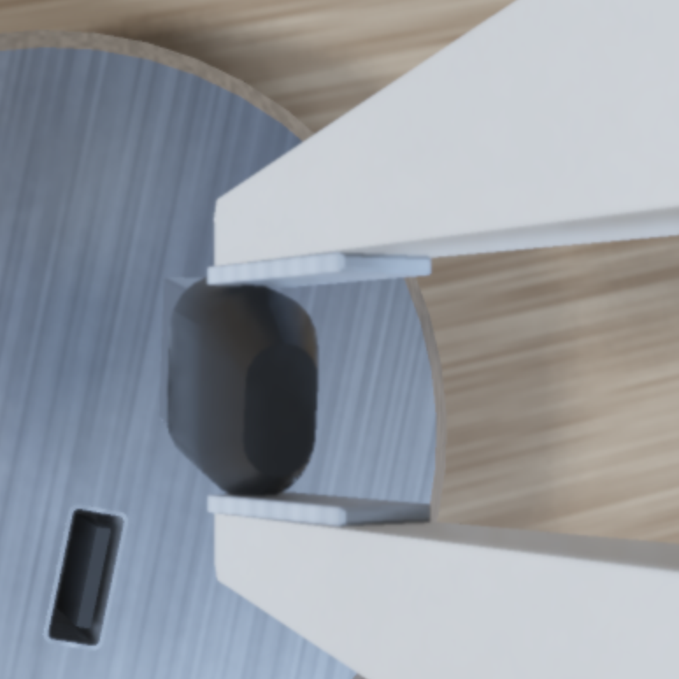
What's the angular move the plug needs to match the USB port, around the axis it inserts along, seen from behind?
11 degrees clockwise

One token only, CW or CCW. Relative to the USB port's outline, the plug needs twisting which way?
CW

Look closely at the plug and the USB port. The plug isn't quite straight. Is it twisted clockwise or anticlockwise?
anticlockwise

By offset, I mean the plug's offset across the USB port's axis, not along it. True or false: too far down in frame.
False

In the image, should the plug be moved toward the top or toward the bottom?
Bottom

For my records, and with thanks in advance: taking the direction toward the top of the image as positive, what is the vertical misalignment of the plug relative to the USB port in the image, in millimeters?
+22 mm

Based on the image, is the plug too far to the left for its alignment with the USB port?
No

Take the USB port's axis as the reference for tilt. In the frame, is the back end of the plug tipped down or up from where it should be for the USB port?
down

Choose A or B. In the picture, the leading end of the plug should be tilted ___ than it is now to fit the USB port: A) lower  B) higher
A

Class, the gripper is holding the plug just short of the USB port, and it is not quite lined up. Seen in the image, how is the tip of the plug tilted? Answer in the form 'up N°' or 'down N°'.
up 6°
